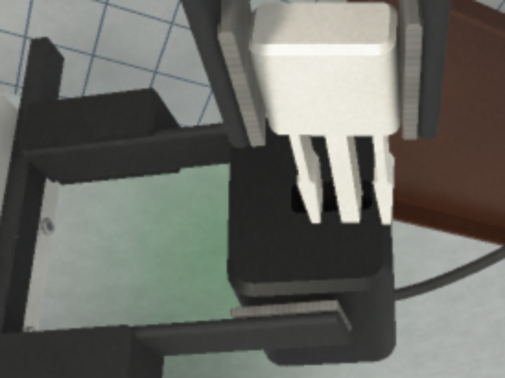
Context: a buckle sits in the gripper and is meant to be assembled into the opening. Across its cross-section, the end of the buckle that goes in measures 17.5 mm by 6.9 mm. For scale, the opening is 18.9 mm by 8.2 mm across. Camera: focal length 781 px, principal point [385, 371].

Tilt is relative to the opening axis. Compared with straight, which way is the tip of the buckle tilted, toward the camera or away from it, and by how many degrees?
Toward the camera, 4°
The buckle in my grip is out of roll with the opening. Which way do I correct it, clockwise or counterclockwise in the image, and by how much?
Counterclockwise, by 6°.
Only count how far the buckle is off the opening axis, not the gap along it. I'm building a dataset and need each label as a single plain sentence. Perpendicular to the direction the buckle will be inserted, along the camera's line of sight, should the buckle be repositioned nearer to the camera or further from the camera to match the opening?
It should be repositioned further from the camera.
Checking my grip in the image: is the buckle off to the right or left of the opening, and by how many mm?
Right, 4.0 mm
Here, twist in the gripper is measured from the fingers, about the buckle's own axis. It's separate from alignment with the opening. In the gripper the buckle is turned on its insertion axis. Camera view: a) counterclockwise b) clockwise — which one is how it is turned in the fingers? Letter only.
b
